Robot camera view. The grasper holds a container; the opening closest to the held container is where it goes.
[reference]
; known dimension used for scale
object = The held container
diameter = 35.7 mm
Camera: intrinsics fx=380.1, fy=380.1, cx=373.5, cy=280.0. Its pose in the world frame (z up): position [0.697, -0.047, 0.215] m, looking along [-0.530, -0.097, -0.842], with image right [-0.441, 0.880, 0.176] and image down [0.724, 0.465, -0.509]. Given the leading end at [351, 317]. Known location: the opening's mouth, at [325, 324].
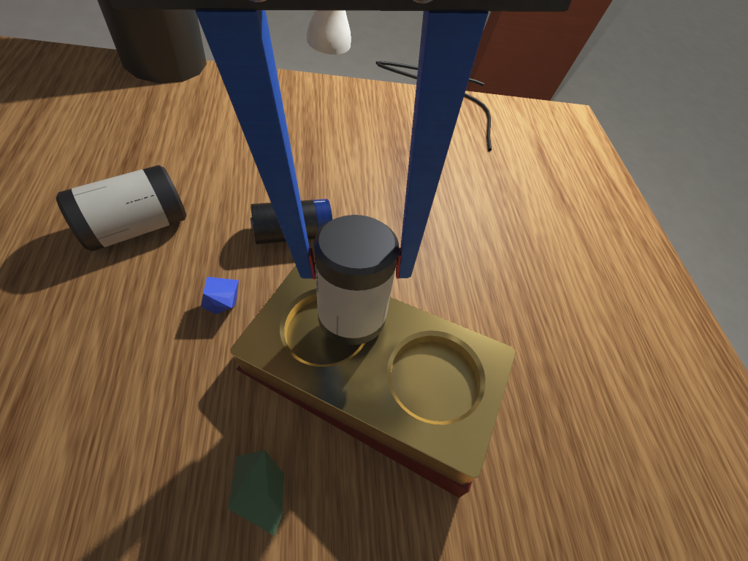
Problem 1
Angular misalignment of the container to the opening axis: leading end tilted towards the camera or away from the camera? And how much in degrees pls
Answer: 3° towards
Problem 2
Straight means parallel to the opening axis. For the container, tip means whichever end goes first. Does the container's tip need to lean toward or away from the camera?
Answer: It needs to lean away from the camera.
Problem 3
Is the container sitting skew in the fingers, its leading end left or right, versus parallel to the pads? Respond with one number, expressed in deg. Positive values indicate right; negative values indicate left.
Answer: -4
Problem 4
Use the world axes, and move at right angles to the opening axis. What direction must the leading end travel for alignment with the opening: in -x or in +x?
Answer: +x
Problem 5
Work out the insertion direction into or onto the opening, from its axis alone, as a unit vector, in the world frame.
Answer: [0.00, 0.18, -0.98]
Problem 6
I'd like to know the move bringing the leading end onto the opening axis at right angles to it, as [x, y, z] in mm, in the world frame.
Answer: [8.3, -11.5, -2.2]
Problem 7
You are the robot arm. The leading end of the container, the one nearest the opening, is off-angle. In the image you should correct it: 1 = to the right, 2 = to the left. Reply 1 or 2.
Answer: 1
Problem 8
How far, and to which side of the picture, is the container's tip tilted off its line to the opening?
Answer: 5° to the left
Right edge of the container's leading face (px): [381, 314]
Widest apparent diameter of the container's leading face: 60 px
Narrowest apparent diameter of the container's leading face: 49 px
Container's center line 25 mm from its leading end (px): [353, 288]
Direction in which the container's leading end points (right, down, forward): [-0.08, 0.64, 0.77]
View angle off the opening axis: 30°
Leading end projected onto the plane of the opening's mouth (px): [352, 320]
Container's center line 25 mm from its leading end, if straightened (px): [350, 290]
